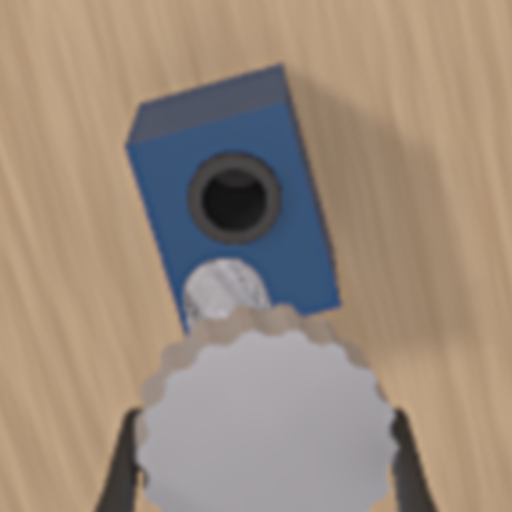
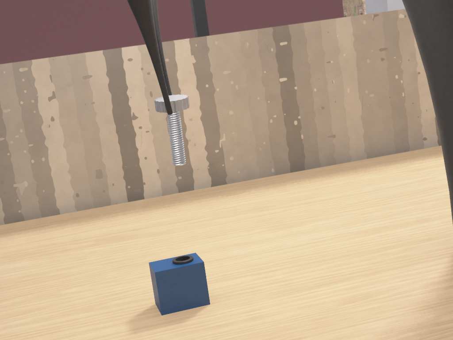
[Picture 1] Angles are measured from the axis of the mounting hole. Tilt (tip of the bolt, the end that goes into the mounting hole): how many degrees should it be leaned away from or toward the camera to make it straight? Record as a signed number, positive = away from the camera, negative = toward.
-3°
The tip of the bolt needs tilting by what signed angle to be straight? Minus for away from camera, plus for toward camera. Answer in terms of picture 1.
+3°
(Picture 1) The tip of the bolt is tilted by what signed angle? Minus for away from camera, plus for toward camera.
-3°
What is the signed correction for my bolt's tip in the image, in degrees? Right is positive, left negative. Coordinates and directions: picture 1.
6°
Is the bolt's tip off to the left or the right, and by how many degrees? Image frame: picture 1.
The left, 6°
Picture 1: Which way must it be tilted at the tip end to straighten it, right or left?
right
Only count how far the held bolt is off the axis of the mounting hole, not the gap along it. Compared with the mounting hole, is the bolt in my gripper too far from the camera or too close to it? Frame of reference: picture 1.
It's too close to the camera.
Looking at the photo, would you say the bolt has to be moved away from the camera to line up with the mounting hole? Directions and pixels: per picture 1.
Yes
